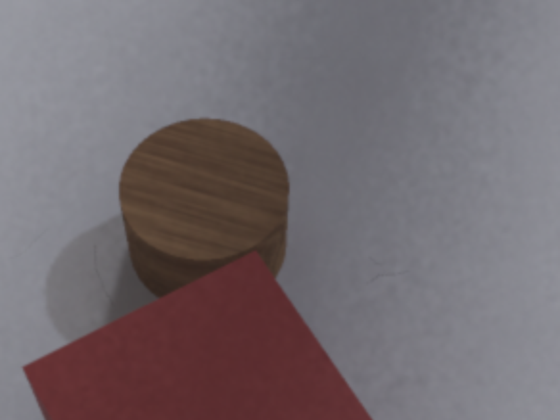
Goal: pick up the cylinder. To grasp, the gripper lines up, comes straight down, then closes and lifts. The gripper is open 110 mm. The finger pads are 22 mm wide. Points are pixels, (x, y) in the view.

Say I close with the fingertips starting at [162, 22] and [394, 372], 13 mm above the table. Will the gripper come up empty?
No.
